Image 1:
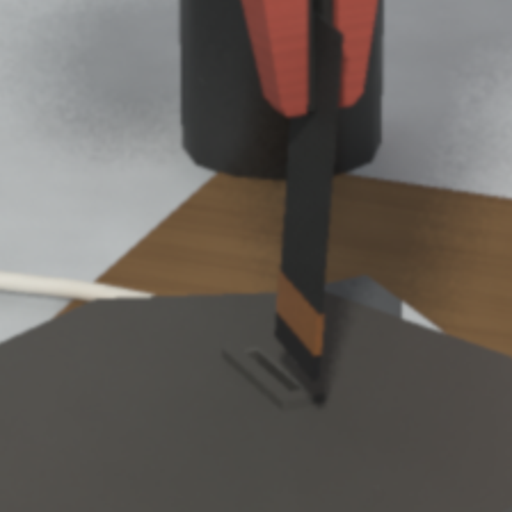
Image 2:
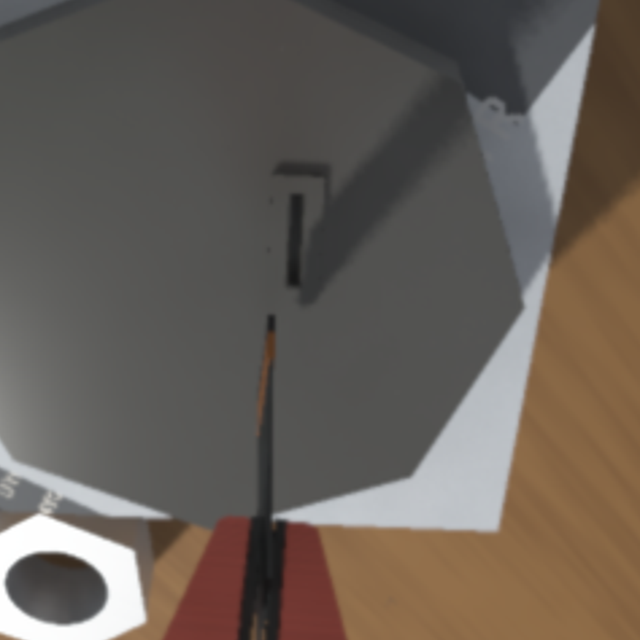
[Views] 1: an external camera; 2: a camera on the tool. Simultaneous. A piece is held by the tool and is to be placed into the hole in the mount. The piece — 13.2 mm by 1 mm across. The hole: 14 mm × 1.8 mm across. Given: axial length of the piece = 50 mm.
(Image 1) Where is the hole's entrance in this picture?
(273, 368)
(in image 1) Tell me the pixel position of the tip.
(296, 358)
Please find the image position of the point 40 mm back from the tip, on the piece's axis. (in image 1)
(315, 85)
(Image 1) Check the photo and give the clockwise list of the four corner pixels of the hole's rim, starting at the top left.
(245, 350), (256, 348), (302, 387), (291, 390)
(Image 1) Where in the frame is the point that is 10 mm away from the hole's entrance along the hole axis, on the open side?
(273, 304)
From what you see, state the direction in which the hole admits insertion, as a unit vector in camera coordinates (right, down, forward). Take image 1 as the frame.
[0.01, 0.94, 0.35]
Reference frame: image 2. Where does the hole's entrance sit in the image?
(295, 242)
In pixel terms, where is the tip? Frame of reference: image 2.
(266, 353)
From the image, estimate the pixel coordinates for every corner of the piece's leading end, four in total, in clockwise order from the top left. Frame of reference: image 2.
(267, 314), (275, 315), (264, 391), (258, 390)
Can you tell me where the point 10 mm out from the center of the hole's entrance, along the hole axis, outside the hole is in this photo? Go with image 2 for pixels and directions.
(294, 277)
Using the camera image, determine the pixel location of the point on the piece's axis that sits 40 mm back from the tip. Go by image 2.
(263, 556)
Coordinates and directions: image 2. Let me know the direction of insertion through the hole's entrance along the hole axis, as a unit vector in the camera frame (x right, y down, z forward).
[0.01, -0.64, 0.76]
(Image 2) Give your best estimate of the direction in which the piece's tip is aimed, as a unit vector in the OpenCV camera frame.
[-0.02, -0.69, 0.72]
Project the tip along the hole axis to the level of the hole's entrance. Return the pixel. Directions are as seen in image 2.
(268, 323)
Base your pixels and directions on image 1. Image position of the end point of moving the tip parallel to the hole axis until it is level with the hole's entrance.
(296, 412)
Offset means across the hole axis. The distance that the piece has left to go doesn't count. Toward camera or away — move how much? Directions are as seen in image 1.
13.3 mm away from the camera.
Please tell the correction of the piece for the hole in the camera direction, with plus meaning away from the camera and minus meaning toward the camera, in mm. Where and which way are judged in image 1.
+13.3 mm
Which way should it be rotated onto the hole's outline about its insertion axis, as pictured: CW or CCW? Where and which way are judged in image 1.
CCW
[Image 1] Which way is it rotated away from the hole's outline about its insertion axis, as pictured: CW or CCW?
CW
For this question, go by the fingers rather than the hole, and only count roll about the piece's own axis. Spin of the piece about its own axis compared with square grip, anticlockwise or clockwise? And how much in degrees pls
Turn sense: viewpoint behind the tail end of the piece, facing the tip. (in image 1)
clockwise, 3 degrees
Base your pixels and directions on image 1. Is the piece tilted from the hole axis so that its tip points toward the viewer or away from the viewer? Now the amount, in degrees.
away, 3 degrees
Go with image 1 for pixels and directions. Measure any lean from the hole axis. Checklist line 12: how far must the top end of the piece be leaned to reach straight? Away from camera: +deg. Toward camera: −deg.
3°
